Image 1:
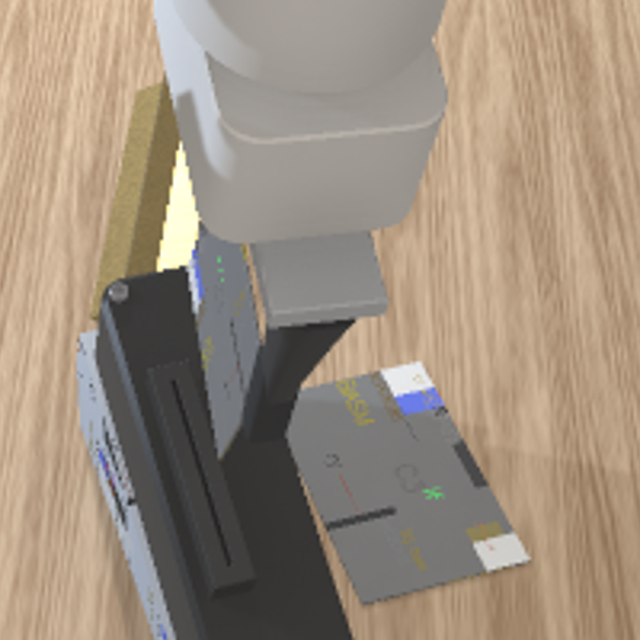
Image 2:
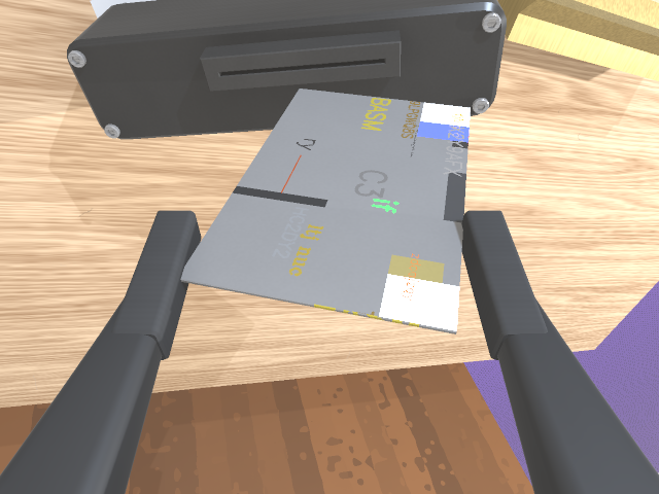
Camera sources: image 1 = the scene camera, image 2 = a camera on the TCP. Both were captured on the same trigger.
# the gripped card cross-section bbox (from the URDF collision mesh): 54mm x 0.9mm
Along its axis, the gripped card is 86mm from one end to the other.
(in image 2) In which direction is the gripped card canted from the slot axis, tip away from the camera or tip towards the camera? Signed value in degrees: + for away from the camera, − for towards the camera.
0.8

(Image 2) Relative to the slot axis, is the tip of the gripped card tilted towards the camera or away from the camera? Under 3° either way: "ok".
ok

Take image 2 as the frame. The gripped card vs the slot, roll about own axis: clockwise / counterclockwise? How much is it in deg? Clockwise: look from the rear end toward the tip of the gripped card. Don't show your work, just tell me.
Clockwise, 6.0°

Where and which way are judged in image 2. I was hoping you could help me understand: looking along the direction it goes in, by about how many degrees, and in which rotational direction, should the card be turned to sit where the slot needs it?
6.0° counterclockwise

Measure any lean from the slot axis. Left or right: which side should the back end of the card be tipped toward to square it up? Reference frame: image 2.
Right

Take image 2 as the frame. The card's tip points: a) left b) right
b

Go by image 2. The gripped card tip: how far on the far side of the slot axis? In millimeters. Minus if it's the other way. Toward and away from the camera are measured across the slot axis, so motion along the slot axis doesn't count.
3

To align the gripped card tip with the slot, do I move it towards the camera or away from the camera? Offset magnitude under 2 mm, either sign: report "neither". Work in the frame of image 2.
Towards
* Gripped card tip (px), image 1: [204, 361]
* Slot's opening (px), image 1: [201, 470]
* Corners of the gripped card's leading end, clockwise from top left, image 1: [187, 271], [191, 271], [221, 454], [217, 455]
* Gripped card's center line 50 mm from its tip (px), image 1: [226, 308]
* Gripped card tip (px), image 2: [382, 98]
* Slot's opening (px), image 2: [300, 68]
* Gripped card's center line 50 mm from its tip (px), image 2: [349, 192]
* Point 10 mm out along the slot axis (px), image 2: [297, 82]
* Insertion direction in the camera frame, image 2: [0.05, -0.71, 0.70]
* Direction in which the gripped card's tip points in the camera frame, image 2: [0.24, -0.67, 0.70]
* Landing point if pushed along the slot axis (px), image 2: [381, 83]
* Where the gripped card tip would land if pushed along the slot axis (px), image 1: [200, 378]

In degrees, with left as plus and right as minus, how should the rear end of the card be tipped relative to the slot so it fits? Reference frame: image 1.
+2.9°
